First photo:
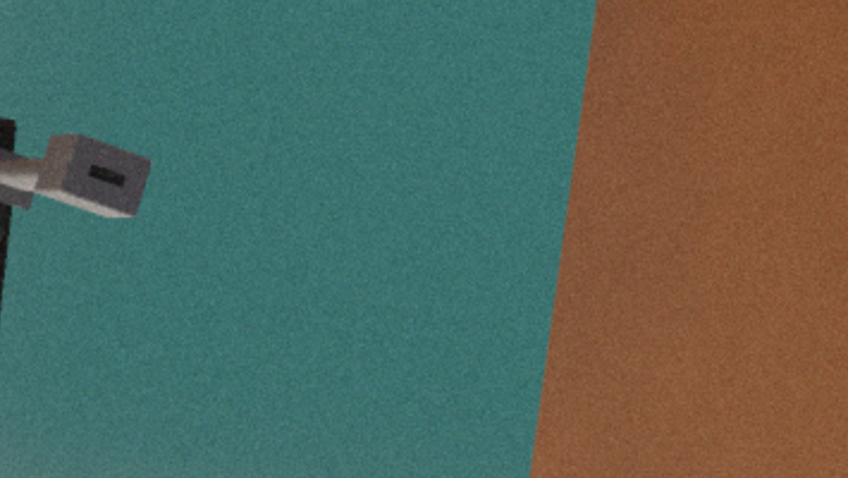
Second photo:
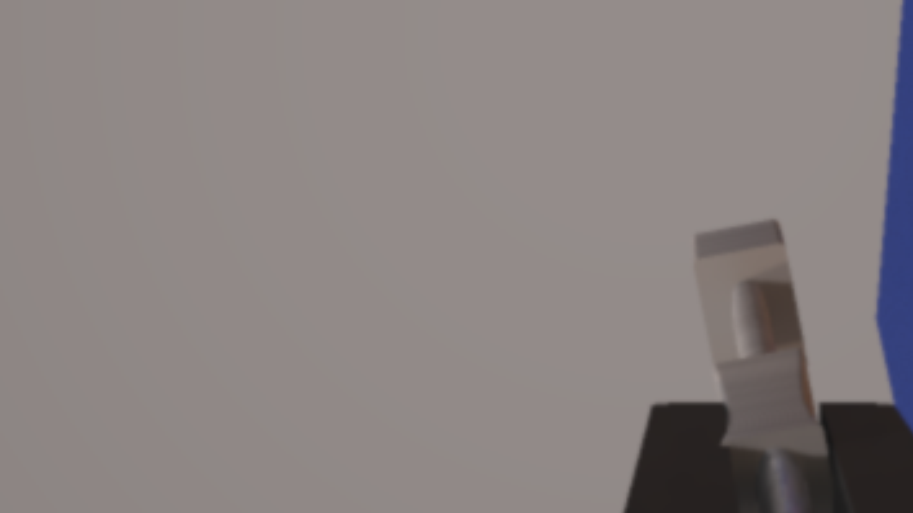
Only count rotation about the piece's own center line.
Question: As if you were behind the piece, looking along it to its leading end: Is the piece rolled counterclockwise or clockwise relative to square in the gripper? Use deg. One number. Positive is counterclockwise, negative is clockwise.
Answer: +11
